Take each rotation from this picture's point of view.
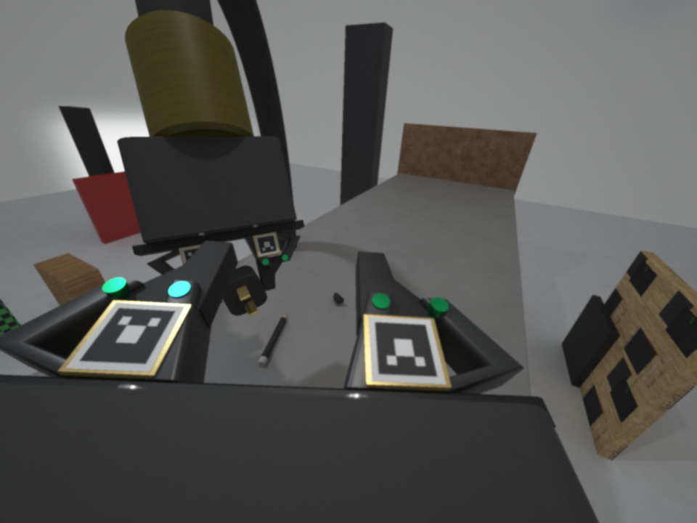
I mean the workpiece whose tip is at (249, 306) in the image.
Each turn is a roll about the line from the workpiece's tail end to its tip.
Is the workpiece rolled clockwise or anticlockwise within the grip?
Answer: Anticlockwise
